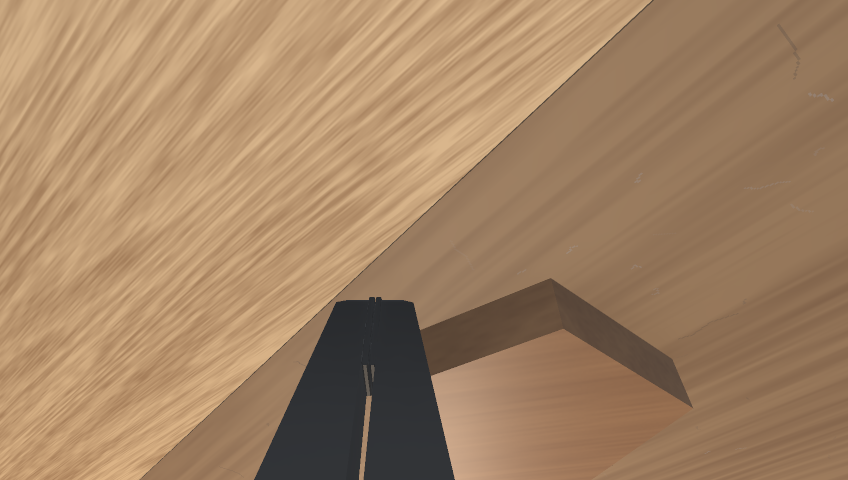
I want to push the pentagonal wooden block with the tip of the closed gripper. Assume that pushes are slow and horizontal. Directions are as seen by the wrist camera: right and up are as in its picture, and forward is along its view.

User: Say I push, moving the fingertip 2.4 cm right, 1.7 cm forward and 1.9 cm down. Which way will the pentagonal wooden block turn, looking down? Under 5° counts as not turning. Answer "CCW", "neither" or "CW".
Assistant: neither
